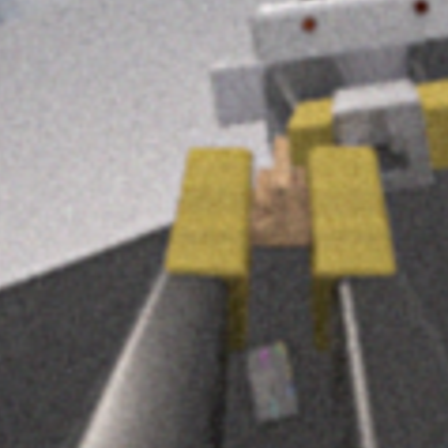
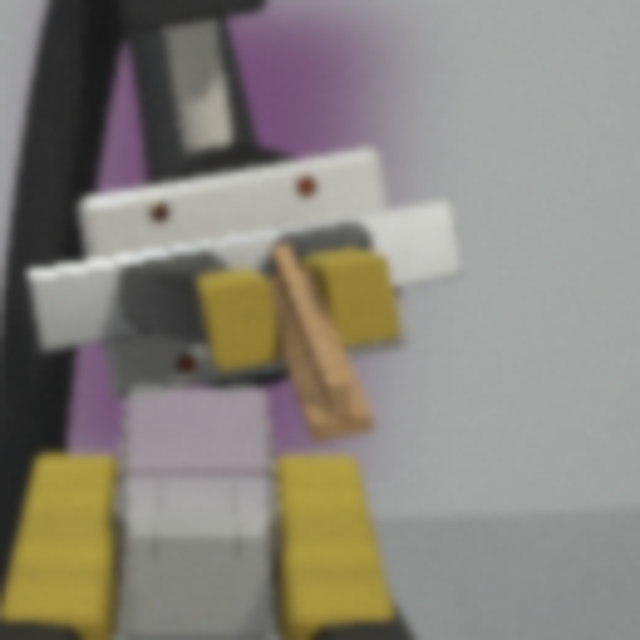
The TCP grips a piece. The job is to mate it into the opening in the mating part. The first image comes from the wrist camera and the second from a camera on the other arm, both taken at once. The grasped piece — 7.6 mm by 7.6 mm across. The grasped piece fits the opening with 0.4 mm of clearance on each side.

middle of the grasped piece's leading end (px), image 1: [281, 160]
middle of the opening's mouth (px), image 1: [382, 150]
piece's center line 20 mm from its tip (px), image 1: [281, 179]
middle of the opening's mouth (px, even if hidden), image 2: [196, 448]
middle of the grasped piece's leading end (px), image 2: [340, 411]
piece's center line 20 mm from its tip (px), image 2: [312, 341]
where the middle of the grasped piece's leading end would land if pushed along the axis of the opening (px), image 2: [345, 431]
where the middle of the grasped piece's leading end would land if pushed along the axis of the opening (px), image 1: [283, 153]
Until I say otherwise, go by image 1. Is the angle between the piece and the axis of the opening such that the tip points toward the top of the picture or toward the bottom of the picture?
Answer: down
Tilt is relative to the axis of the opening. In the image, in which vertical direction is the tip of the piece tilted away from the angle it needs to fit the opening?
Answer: Down
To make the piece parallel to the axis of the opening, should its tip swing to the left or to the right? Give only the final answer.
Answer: right
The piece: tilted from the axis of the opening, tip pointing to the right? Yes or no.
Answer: no
